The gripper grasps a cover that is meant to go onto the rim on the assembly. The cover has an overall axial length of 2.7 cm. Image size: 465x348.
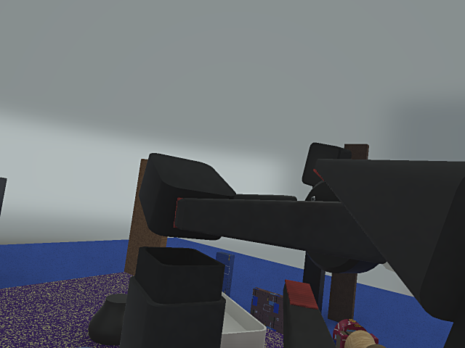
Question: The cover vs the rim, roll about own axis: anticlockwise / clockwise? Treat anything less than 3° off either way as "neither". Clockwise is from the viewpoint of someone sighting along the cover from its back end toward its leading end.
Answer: neither
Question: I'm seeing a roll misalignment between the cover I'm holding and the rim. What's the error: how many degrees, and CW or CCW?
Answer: 2° CW
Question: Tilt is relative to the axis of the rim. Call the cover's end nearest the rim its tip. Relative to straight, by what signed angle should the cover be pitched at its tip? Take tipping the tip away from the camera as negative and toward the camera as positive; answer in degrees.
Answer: +20°
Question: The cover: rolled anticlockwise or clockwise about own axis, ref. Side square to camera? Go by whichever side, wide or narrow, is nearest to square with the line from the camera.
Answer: anticlockwise
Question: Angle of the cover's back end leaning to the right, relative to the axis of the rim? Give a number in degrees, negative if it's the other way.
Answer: 9
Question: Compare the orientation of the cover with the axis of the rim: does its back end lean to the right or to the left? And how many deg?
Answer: right, 9°
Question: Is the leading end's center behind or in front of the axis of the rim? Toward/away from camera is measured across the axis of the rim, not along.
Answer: behind
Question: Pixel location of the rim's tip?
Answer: (179, 255)
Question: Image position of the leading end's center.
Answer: (177, 214)
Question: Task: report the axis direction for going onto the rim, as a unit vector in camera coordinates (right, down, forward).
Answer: [-0.12, 0.99, -0.08]
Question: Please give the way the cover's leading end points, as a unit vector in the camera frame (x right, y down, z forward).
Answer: [-0.31, 0.92, 0.24]
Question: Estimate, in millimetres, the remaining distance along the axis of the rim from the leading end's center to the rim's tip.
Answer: 22.0 mm
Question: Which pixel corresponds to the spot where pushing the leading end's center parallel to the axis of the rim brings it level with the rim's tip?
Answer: (172, 251)
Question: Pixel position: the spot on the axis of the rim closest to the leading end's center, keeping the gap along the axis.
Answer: (185, 216)
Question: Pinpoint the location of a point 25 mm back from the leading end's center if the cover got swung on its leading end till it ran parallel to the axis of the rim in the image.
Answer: (183, 173)
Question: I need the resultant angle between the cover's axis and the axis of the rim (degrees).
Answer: 22°
